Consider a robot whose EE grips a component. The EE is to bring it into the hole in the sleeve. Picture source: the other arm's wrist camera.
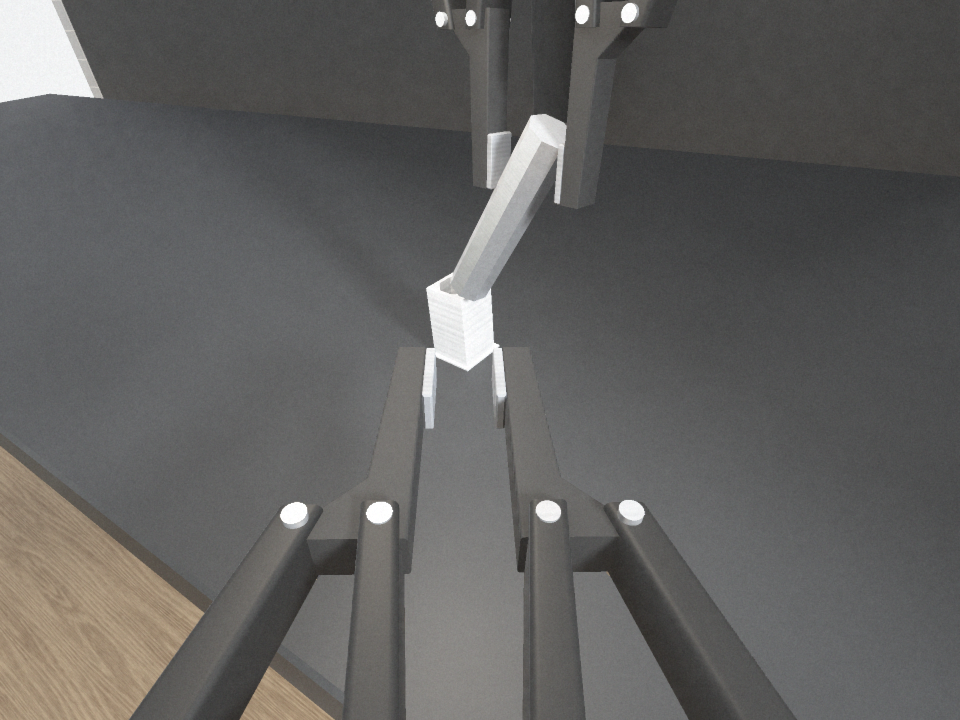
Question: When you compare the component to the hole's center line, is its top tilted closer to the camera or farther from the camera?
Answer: closer

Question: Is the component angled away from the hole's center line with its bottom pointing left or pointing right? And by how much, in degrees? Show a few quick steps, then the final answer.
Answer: Bottom at (469, 285)
50 mm back along its center line: (512, 205)
If it were straight, that would be at (460, 176)
The difference has a component of 48.5 px right
At about 2.5 px/mm, that's 48.5 / 2.5 = 19.4 mm
Its top leans asin(19.4 / 50) = 23° that way, so its bottom points left
=> left, 23°

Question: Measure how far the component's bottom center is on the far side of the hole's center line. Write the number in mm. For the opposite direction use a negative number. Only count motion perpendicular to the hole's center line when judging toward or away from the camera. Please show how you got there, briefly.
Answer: Bottom at (469, 285), hole at (458, 284)
Gap along the axis ≈ 5.0 mm
Pushed straight in, it lands at (469, 294)
Its miss has a component of 10.9 px closer to the camera
Scale that way ≈ 1.0 px/mm
Offset = 10.9 / 1.0 = 10.9 mm
=> -10.9

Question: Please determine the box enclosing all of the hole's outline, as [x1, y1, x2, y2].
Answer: [439, 275, 477, 294]

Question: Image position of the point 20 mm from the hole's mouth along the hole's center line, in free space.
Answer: (454, 246)

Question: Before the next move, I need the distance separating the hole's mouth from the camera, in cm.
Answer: 26.3 cm

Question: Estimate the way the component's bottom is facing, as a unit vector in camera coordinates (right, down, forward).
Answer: [-0.36, 0.52, 0.78]

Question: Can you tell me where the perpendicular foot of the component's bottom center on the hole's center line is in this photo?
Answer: (457, 275)
